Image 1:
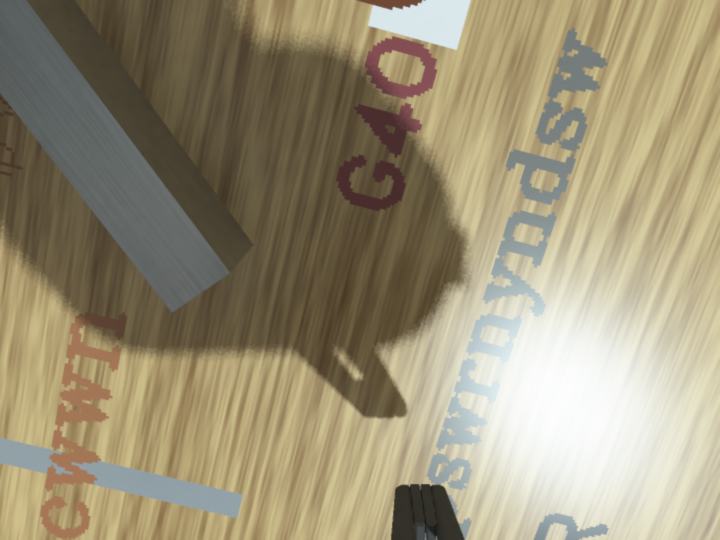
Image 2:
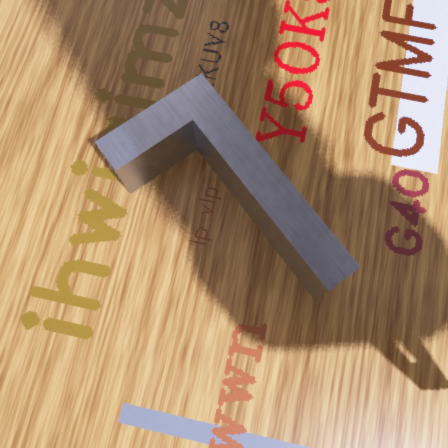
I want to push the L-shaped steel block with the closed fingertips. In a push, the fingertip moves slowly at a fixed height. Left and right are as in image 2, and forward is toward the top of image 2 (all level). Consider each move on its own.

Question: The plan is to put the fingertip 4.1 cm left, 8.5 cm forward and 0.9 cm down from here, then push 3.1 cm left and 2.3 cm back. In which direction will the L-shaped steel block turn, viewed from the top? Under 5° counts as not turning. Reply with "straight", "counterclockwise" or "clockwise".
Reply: clockwise

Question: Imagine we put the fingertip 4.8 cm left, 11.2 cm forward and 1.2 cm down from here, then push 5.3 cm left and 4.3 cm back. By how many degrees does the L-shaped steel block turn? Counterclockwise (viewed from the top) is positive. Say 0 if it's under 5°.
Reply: -42

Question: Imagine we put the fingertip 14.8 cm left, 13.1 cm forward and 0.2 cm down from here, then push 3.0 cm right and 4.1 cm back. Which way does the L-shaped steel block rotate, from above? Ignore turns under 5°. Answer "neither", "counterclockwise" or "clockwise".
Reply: counterclockwise

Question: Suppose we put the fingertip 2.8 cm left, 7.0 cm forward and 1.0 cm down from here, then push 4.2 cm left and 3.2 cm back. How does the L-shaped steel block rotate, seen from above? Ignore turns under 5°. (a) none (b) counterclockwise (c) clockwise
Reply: c

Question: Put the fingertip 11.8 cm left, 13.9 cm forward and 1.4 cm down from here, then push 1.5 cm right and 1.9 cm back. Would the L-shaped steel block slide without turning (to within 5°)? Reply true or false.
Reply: true

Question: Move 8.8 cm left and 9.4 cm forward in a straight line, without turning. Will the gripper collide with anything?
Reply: Yes

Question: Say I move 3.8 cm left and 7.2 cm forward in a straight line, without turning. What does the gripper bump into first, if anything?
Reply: Nothing

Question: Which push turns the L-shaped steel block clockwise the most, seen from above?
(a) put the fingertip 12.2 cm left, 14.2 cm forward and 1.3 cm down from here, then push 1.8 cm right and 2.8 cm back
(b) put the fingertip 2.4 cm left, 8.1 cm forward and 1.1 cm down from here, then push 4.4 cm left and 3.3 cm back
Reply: (b)

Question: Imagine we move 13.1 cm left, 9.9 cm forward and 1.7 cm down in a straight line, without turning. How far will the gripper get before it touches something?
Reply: About 6.8 cm

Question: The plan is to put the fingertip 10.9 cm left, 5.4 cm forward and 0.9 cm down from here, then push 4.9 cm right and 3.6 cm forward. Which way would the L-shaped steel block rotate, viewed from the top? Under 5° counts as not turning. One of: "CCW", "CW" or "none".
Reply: CCW

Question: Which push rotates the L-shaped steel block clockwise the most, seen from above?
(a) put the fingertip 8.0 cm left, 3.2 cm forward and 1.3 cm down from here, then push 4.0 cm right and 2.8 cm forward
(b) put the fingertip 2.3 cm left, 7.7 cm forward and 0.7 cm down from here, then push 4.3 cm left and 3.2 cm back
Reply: (b)

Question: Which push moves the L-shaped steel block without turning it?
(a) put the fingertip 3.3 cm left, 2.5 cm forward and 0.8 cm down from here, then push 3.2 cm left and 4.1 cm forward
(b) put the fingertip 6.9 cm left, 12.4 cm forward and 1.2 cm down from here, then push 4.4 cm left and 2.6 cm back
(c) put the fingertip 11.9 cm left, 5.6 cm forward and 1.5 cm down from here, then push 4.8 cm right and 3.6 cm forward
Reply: (a)
